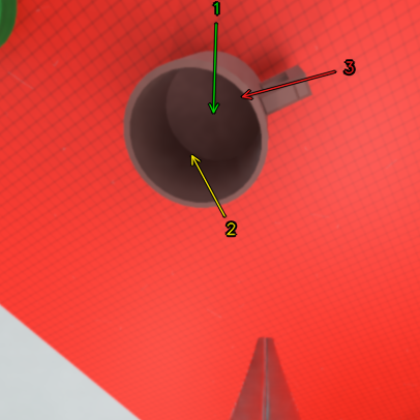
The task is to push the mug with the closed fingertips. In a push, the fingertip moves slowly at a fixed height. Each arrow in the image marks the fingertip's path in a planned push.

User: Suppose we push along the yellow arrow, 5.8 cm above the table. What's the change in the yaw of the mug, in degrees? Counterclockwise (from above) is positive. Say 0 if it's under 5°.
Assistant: -16
